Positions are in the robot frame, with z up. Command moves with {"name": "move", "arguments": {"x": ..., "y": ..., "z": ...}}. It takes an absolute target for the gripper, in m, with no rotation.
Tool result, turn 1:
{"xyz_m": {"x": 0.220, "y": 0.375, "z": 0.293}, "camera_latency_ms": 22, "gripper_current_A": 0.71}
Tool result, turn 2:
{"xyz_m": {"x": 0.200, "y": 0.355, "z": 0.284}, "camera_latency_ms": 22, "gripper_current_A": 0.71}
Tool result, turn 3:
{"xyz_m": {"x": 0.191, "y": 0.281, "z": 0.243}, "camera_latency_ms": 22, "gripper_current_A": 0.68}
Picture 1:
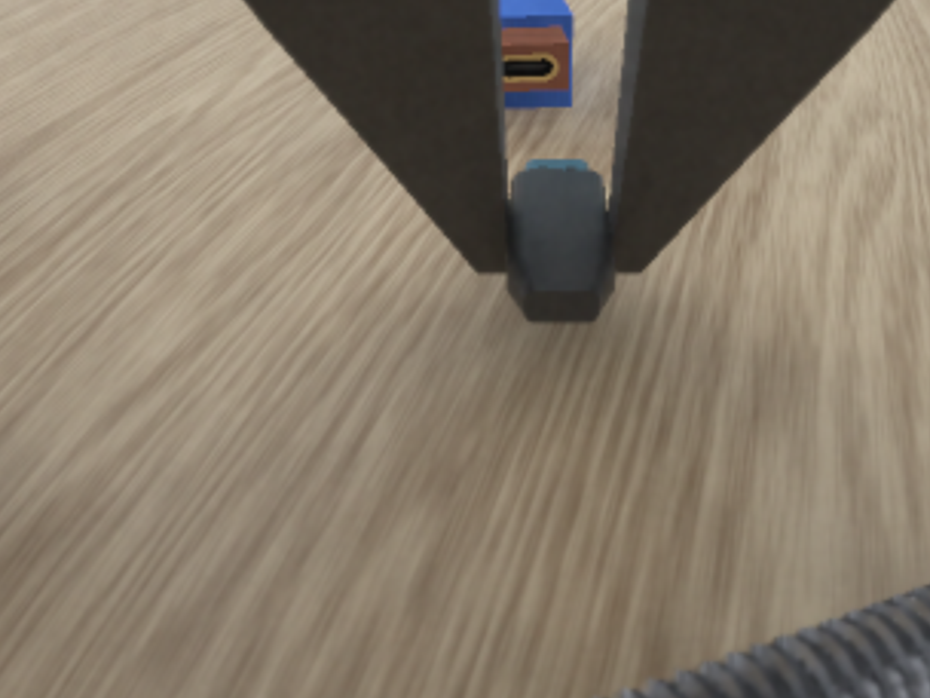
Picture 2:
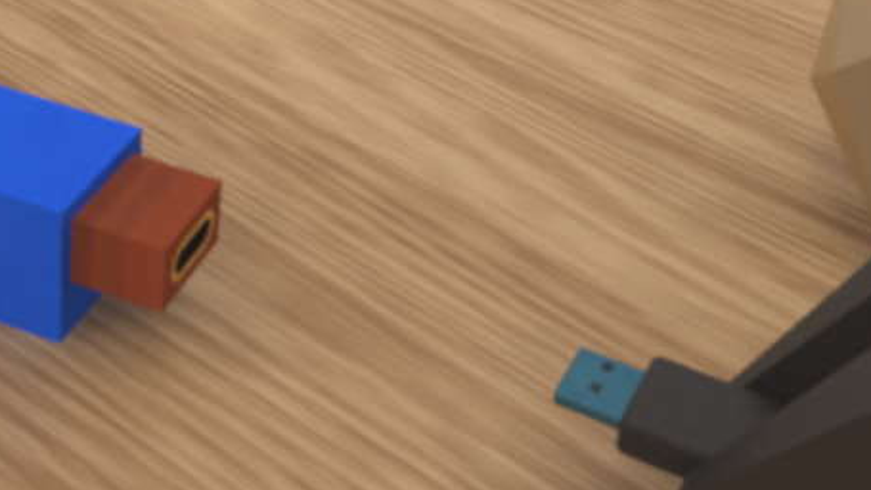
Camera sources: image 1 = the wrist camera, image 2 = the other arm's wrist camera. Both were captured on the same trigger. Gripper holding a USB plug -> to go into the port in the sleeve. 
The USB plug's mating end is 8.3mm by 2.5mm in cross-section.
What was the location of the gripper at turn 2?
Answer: {"x": 0.200, "y": 0.355, "z": 0.284}
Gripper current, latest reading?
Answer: 0.68 A
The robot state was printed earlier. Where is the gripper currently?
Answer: {"x": 0.191, "y": 0.281, "z": 0.243}
